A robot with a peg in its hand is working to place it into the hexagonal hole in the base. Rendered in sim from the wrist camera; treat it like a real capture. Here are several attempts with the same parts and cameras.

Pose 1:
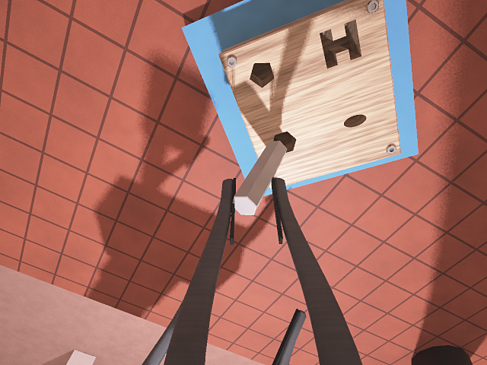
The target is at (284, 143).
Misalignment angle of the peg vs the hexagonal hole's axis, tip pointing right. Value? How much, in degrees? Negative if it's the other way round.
19

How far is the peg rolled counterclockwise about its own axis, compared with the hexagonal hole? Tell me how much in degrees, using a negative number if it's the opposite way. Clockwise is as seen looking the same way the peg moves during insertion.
-5

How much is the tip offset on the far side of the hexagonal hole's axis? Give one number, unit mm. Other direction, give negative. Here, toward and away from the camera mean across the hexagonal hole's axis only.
1.7

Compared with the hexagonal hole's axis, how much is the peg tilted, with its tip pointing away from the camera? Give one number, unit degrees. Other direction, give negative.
-4

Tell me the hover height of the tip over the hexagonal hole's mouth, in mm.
3.7 mm

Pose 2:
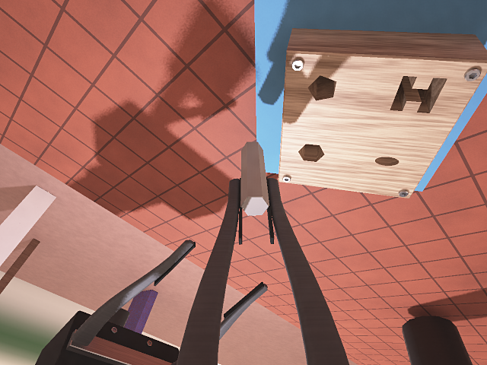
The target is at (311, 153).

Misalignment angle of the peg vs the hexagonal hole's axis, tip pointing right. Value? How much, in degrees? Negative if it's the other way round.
-11

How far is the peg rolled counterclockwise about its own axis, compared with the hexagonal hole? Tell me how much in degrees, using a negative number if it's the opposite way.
0

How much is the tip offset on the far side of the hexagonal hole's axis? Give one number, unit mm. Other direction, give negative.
3.7

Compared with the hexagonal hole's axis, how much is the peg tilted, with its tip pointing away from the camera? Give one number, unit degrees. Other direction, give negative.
15

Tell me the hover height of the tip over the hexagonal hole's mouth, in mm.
2.0 mm

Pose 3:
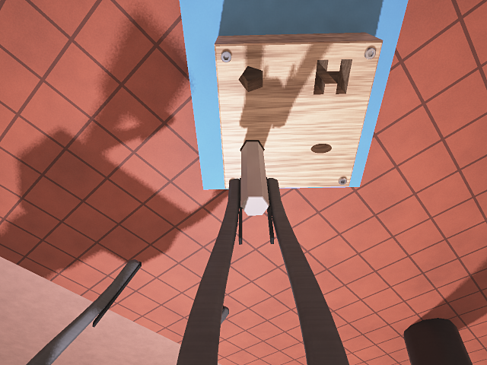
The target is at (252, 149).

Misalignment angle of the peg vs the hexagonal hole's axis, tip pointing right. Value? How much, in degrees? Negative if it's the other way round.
0

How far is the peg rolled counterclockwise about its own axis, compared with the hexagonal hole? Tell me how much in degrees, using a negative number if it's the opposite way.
0

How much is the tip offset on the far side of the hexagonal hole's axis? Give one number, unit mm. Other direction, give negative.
0.0

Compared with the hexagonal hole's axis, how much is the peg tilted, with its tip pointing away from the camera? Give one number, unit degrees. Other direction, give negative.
0

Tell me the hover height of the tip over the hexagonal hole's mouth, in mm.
0.2 mm

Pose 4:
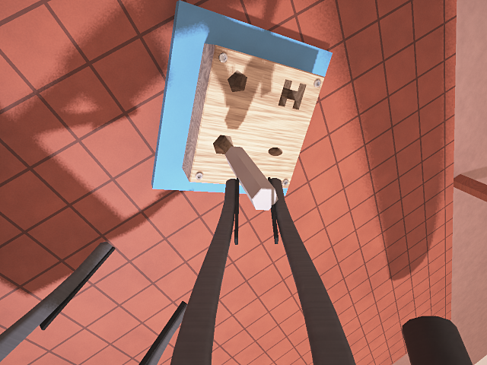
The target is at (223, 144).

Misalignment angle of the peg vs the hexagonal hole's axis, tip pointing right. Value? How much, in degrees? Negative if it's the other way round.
5

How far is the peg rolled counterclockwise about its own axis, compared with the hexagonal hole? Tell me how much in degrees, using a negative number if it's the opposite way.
4

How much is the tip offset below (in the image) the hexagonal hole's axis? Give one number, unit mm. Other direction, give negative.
-1.6

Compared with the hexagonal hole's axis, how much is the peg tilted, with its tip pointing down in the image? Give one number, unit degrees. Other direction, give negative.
-1

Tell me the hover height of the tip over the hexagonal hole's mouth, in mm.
23.3 mm

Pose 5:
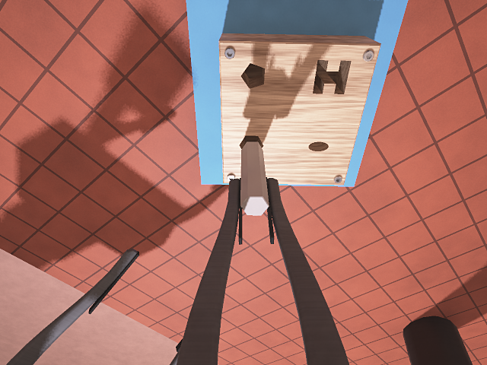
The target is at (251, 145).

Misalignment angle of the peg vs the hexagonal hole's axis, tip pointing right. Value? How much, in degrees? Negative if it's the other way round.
0

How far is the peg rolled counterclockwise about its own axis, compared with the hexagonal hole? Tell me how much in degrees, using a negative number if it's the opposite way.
0

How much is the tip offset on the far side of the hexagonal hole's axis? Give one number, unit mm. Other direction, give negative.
0.0

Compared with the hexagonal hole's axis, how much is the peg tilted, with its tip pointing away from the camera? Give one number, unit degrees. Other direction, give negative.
0

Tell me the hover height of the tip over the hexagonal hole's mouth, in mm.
5.5 mm
